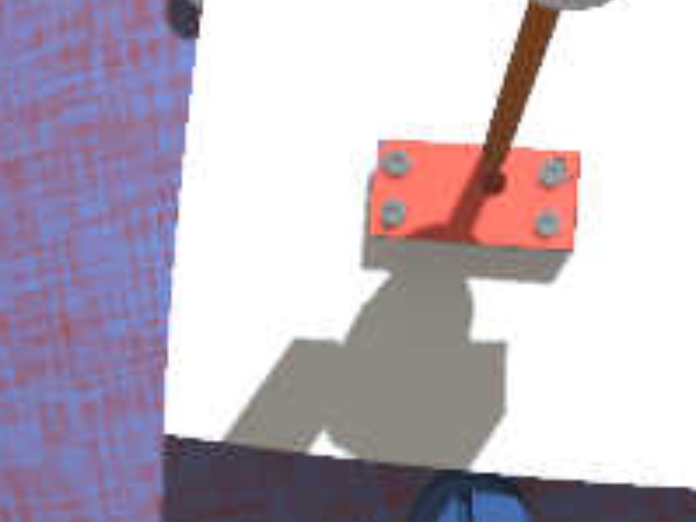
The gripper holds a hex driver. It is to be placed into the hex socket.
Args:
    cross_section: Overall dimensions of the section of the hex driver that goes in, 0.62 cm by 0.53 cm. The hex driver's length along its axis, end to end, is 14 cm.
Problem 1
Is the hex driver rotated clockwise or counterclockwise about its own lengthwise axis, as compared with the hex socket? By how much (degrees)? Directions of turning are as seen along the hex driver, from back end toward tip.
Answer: Unclear from this view: somewhere between 1 deg clockwise and 29 deg counterclockwise. A closer look or another angle would help.
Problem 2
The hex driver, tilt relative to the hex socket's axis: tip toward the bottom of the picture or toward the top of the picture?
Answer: down
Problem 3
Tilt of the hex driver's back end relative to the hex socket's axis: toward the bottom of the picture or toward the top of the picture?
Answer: up
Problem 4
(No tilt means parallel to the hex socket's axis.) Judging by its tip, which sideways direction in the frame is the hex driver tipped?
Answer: Left
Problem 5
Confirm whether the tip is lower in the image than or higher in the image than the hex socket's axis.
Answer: higher
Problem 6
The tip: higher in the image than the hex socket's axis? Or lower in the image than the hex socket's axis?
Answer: higher
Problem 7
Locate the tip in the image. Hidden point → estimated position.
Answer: x=493, y=156
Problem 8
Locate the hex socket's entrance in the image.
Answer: x=492, y=183
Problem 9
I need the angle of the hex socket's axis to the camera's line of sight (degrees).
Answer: 10 deg
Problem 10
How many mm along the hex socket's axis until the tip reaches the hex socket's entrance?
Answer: Hard to tell from nearly end-on: roughly 0 to 13 mm. A side view would settle it.
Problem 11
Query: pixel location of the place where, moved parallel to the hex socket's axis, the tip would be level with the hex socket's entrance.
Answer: x=494, y=157
